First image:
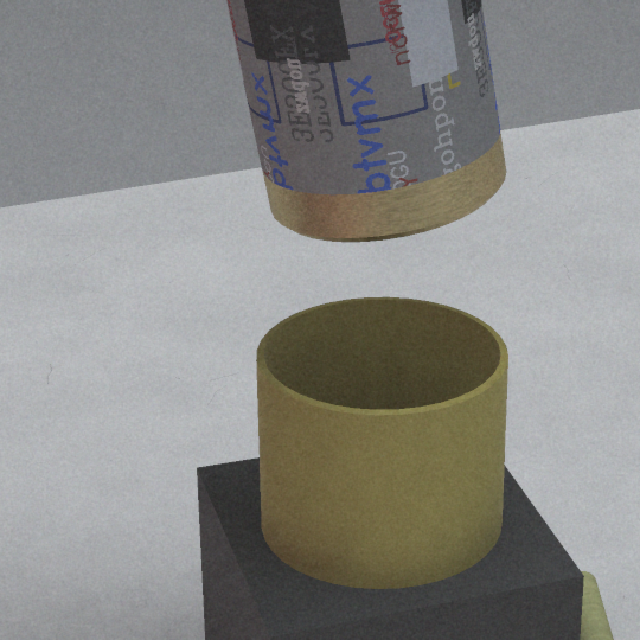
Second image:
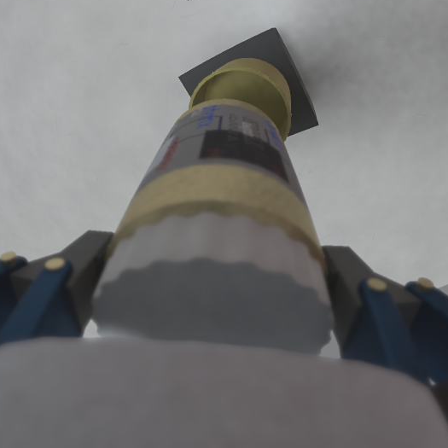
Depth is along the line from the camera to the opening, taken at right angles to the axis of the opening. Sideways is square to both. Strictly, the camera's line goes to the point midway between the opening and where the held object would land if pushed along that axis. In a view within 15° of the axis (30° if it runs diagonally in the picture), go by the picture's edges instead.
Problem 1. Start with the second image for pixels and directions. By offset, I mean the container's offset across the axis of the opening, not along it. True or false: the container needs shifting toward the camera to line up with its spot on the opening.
True
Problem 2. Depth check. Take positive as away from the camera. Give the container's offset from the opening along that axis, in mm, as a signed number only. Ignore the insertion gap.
+5.8
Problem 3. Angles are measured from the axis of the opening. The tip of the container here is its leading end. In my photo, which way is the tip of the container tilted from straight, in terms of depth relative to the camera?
Away from the camera
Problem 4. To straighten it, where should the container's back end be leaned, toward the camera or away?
It should be leaned away from the camera.
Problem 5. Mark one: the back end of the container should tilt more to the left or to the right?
left
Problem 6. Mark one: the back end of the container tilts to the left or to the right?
right
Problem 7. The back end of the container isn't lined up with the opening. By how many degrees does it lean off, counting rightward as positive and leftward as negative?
+8°
